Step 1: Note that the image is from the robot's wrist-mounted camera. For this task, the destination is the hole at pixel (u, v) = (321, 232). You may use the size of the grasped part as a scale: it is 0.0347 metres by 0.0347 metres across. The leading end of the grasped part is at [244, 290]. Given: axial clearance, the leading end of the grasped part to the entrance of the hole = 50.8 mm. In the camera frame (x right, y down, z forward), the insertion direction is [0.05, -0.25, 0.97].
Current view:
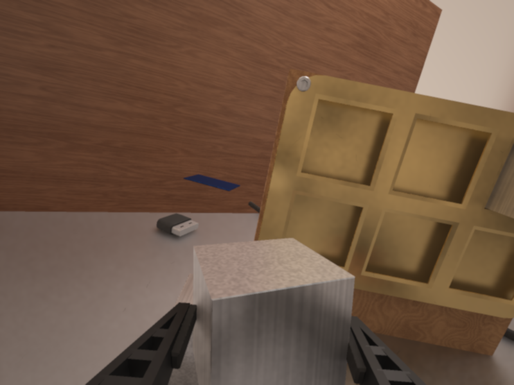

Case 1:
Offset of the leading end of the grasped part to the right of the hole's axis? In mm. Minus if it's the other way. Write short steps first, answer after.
Leading end at [244, 290], hole at [321, 232]
Gap along the axis ≈ 50.8 mm
Pushed straight in, it lands at [253, 231]
Its miss has a component of 66.2 px to the left
Scale that way ≈ 1.87 px/mm
Offset = 66.2 / 1.87 = 35.4 mm
Answer: -35.4
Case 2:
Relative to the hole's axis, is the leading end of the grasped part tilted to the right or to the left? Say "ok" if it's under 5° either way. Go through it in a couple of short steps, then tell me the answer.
Leading end at [244, 290]
30 mm back along its center line: [283, 353]
If it were straight, that would be at [232, 372]
The difference has a component of 52.0 px to the right
At about 4.28 px/mm, that's 52.0 / 4.28 = 12.1 mm
Its rear end leans asin(12.1 / 30) = 24° that way, so its leading end points to the left
Answer: Left
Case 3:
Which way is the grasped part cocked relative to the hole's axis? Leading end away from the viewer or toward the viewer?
Away
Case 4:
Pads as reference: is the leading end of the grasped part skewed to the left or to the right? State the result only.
Left
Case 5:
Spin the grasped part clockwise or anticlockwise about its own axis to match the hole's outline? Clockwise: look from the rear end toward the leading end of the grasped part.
Clockwise
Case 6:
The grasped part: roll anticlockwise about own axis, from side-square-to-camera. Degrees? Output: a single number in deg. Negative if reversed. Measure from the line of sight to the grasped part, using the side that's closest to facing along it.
-30
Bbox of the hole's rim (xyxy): [281, 194, 364, 268]
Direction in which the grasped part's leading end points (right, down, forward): [-0.35, -0.13, 0.93]
